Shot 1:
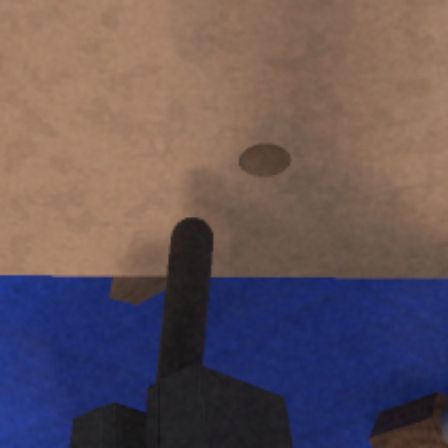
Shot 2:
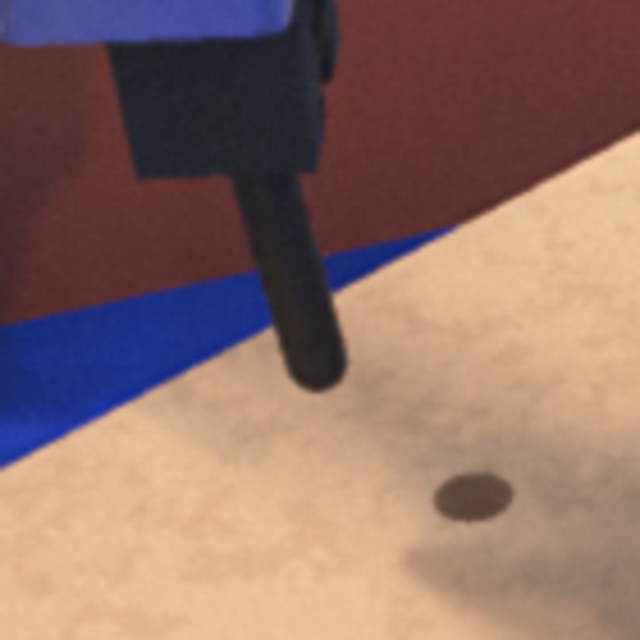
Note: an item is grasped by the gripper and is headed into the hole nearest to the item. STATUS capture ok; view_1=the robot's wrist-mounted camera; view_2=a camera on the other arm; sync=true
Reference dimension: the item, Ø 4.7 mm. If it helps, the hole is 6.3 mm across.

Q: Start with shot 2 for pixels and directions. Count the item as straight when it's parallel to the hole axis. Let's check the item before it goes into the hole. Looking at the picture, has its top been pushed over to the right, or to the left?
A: Left

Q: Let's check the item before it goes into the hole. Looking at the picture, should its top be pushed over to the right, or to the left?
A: Right

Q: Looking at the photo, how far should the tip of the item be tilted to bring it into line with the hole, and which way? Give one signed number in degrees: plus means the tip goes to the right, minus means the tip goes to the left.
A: -6°

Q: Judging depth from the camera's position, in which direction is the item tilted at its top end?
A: Away from the camera's position

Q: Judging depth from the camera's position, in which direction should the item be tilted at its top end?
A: Toward the camera's position

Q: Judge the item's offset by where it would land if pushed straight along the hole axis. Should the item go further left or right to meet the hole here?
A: right

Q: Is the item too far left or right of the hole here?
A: left
